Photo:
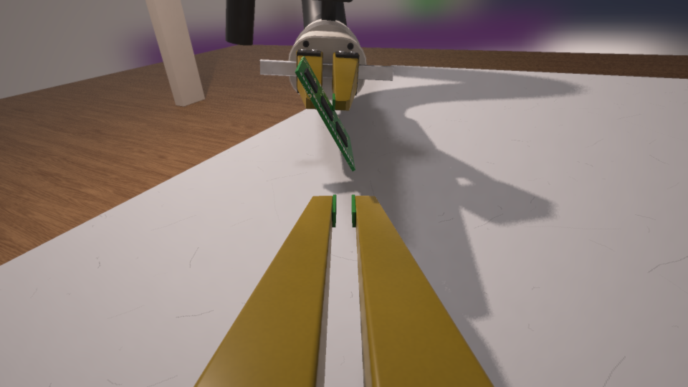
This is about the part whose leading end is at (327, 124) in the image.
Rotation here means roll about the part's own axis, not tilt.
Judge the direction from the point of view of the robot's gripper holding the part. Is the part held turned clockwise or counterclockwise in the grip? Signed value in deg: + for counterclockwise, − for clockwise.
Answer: -31
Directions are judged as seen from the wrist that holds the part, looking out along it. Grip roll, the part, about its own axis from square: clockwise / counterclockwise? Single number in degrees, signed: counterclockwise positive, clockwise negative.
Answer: -31
